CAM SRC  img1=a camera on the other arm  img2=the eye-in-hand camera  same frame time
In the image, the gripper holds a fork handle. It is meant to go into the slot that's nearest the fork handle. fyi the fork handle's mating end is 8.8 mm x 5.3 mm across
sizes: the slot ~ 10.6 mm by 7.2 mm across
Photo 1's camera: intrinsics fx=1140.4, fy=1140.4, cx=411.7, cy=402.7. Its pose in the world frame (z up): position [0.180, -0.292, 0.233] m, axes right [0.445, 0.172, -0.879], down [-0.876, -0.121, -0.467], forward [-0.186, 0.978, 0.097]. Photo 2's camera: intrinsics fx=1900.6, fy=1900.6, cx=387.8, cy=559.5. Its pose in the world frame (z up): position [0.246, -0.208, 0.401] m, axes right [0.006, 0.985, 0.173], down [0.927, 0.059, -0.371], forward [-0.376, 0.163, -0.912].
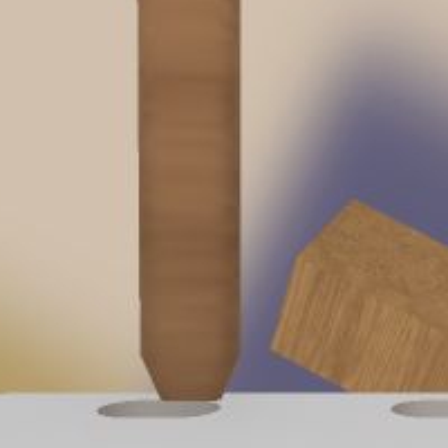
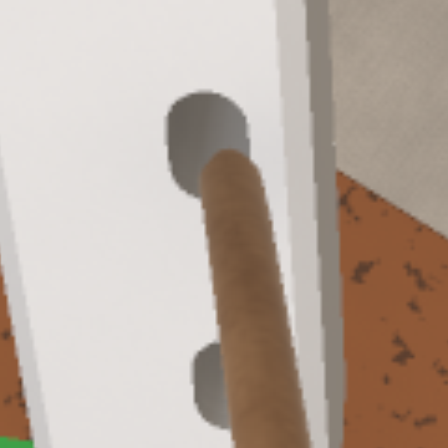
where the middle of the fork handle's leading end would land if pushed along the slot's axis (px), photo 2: (231, 172)
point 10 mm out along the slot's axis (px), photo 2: (198, 208)

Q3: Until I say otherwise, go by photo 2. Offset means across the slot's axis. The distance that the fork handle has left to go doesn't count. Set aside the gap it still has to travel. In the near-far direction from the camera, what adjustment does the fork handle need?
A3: Move it nearer the camera.

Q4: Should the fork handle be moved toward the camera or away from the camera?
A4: toward the camera
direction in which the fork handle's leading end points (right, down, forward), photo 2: [-0.14, -0.66, 0.74]
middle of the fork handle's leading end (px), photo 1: (191, 399)
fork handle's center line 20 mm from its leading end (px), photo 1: (190, 171)
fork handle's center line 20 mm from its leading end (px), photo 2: (251, 303)

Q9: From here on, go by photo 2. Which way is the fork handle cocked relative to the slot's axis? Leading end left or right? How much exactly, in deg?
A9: 8.5° left

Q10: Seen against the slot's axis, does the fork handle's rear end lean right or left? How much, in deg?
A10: 8.5° right
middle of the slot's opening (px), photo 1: (159, 408)
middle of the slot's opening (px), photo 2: (208, 147)

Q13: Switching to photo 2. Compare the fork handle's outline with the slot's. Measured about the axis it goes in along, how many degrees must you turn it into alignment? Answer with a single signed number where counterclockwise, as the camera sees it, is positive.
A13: -8.4 degrees

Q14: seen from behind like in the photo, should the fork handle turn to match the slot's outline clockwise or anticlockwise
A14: clockwise
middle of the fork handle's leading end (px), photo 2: (231, 175)
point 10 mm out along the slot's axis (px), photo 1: (153, 294)
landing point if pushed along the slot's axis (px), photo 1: (191, 404)
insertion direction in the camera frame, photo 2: [0.01, -0.66, 0.75]

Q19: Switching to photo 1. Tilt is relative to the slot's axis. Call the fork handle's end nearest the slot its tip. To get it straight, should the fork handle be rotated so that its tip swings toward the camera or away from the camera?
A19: Away from the camera

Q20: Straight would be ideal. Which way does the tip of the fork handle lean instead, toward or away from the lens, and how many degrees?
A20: Toward the lens, 8.3°
